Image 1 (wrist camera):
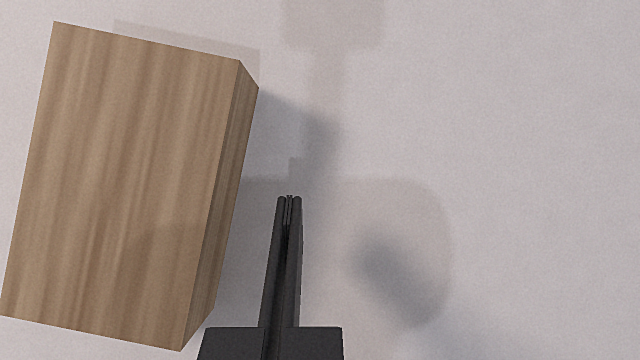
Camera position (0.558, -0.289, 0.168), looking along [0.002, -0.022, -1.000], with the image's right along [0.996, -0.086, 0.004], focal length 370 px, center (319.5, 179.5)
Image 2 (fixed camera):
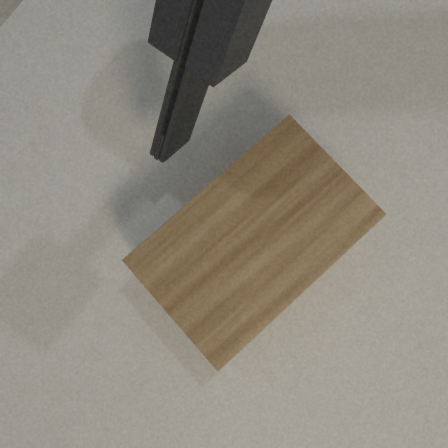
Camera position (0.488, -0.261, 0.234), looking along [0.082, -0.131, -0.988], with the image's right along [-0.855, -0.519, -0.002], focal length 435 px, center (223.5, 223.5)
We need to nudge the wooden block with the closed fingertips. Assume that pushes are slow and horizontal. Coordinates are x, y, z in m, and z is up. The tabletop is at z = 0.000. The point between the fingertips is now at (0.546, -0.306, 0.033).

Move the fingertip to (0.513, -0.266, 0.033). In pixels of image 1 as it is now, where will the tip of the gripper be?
(189, 117)

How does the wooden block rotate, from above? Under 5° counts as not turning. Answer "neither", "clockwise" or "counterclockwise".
counterclockwise

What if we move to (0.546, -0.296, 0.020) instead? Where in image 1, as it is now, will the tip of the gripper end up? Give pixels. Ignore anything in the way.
(291, 191)
